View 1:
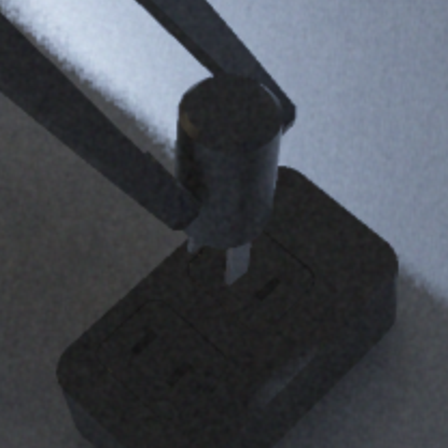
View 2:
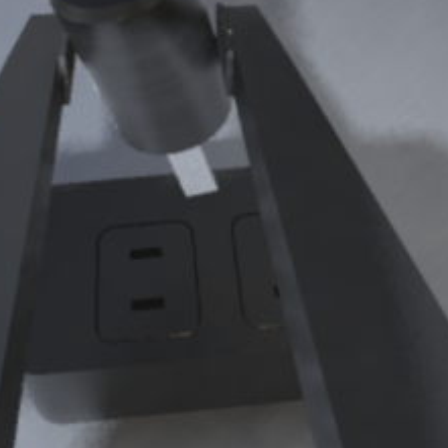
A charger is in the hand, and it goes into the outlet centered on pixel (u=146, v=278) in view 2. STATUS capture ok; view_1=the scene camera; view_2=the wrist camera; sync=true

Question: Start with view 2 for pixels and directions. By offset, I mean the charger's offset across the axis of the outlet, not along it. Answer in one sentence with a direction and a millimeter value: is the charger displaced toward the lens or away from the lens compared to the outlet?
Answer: It is displaced 5 mm away from the lens.
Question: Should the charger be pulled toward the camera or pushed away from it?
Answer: pulled
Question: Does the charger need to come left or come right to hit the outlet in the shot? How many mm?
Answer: Left, 14 mm
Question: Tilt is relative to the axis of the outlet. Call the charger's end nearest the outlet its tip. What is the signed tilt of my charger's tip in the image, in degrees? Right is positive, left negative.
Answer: 11°
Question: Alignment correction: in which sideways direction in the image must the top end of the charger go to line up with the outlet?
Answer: Right
